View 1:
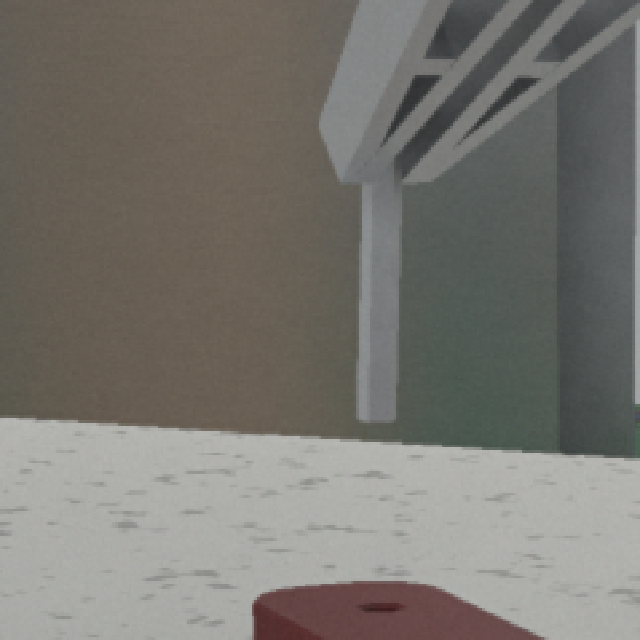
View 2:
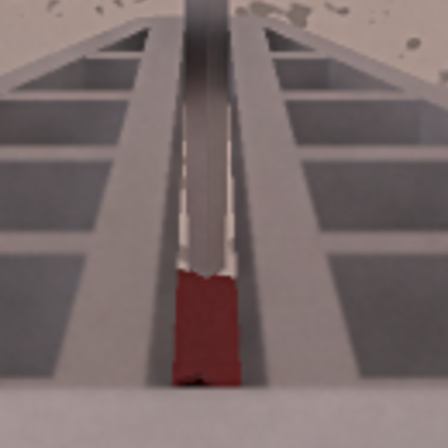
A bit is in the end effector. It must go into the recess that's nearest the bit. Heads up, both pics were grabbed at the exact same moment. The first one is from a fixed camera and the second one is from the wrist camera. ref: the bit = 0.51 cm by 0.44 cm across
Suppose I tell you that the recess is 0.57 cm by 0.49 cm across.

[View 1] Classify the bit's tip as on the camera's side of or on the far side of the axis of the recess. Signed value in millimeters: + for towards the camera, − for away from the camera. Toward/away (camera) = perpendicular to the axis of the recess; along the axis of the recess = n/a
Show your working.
View 1: tip at (376, 421), recess at (381, 607)
View 2: tip at (206, 261), recess at (196, 396)
Let g be the gap along the axis, d the offset away from view 1's camera, and s the offset to the right in view 1
s ≈ -0.3 mm
In view 1 it looks 24.3 mm out along the axis: 0.98 g + 0.2 d = 24.3
In view 2 it looks 2.4 mm across the axis (right is positive): 0.61 d + 0.79 s = 2.4
Solving: g = 23.9 mm, d = 4.3 mm
Final answer: -4.3
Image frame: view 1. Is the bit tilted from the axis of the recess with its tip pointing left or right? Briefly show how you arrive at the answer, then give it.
Tip at (376, 421)
30 mm back along its center line: (381, 189)
If it were straight, that would be at (372, 189)
The difference has a component of 9.2 px right
At about 7.78 px/mm, that's 9.2 / 7.78 = 1.2 mm
Its upper end leans asin(1.2 / 30) = 2° that way, so its tip points left
Final answer: Left
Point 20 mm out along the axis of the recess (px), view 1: (379, 456)
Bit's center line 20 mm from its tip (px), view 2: (206, 158)
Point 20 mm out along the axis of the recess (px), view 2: (189, 308)
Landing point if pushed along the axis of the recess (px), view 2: (213, 368)
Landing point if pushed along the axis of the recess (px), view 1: (379, 600)
